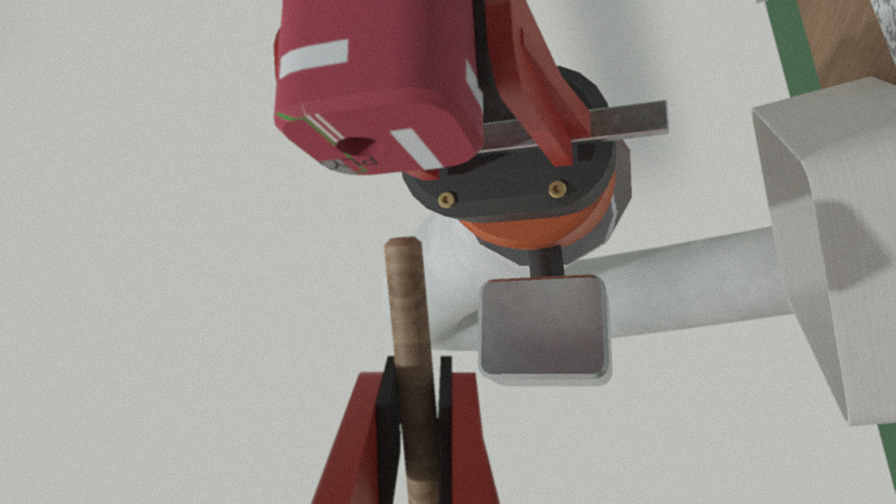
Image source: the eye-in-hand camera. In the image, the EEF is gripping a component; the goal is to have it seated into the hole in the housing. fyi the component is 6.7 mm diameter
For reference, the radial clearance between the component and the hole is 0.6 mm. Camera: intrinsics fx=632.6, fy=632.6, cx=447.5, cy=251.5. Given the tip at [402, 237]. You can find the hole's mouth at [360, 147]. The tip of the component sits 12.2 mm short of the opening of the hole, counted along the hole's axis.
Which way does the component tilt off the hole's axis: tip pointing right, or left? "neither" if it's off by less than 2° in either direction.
left
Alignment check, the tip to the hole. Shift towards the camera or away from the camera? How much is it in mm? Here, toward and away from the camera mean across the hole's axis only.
10.0 mm towards
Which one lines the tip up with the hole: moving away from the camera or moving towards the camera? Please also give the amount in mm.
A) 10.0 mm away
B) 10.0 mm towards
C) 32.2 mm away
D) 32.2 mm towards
B
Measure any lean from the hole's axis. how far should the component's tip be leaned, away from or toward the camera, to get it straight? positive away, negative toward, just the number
+20°
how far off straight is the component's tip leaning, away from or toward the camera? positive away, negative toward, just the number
-20°
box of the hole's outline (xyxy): [335, 136, 384, 156]
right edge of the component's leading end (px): [415, 236]
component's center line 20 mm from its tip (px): [412, 349]
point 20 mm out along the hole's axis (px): [355, 267]
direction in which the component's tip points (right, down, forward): [-0.08, -0.99, -0.11]
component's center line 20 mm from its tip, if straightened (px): [399, 354]
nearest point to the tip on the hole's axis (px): [357, 219]
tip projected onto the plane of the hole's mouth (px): [403, 171]
